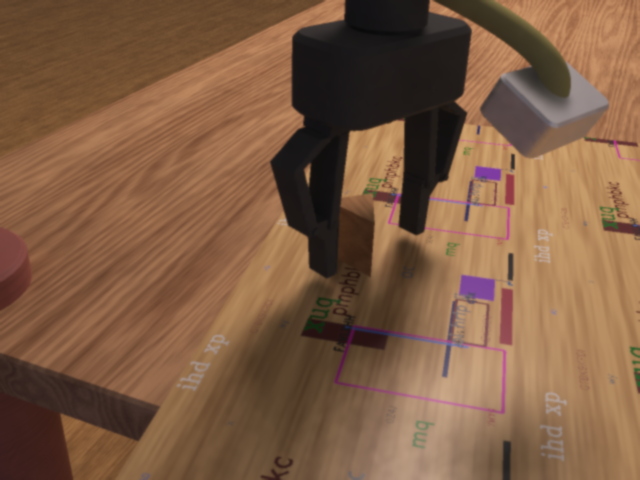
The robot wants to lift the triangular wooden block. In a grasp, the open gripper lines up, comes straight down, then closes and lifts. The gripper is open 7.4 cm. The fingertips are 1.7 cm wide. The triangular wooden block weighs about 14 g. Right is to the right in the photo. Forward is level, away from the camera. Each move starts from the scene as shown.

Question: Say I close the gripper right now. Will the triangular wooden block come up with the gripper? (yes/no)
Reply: yes

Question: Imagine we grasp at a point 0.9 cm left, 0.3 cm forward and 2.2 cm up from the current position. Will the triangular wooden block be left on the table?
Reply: No

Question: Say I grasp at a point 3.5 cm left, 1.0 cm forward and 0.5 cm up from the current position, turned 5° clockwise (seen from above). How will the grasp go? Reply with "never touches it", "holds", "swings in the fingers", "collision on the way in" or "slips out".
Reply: slips out

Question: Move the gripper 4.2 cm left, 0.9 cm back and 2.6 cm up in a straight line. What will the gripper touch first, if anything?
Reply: The triangular wooden block

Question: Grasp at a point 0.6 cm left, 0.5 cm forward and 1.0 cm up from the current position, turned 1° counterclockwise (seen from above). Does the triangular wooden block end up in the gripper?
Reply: Yes.

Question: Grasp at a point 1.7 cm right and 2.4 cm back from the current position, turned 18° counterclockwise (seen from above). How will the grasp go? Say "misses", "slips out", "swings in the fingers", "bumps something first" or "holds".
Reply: misses

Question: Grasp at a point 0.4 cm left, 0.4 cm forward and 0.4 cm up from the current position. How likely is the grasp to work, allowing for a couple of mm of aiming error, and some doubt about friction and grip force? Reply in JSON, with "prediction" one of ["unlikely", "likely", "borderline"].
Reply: {"prediction": "likely"}

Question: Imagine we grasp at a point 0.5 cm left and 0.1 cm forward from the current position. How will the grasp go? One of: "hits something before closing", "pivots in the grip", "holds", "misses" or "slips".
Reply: holds

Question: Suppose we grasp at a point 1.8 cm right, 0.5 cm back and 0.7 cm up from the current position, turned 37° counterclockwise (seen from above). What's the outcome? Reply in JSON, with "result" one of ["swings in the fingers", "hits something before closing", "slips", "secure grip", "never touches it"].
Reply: {"result": "never touches it"}

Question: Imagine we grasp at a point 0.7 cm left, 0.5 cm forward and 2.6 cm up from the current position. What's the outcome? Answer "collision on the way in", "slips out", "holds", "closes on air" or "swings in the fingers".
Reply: holds
